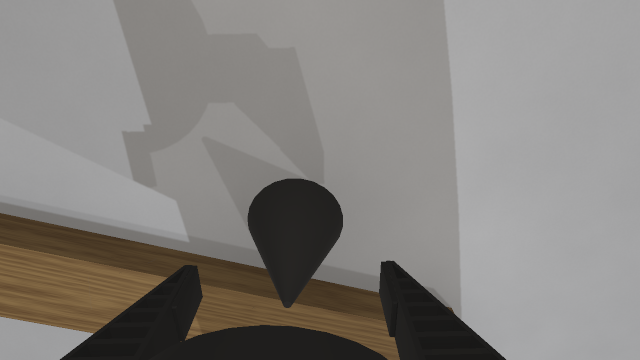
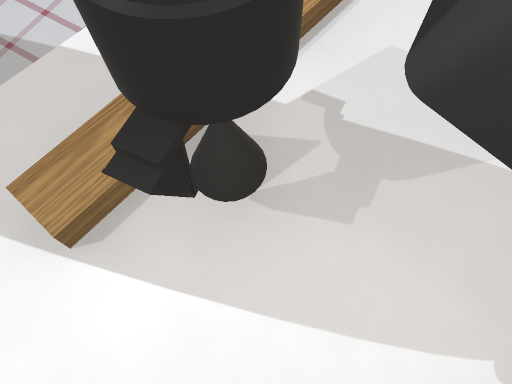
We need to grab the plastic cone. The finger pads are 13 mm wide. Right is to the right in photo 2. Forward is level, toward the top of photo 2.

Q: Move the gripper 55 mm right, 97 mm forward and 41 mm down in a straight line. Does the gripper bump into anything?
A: Yes
